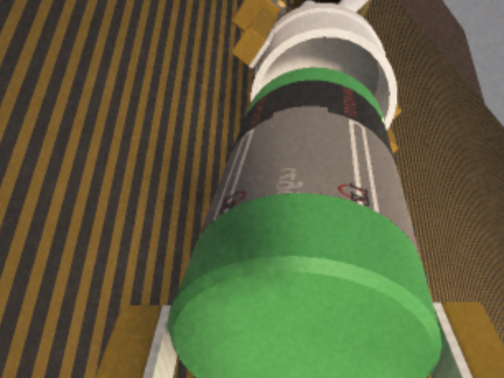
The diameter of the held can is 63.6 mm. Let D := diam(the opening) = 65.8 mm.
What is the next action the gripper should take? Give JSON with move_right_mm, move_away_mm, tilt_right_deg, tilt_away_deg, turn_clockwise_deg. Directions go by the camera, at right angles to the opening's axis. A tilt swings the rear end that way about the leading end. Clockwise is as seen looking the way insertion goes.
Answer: {"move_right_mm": 6.0, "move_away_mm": -3.0, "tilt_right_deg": 3, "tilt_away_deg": 0, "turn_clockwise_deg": 0}
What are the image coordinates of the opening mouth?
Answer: (322, 106)
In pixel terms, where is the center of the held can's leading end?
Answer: (312, 135)
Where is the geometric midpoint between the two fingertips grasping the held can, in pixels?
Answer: (300, 321)
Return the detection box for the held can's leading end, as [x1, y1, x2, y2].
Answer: [248, 70, 378, 188]
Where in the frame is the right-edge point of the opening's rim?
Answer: (389, 98)
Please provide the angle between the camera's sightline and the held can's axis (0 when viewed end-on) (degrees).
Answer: 27.6°
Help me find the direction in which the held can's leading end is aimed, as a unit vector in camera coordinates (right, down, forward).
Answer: [0.10, -0.62, 0.78]
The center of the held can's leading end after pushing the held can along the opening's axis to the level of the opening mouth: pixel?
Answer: (311, 113)
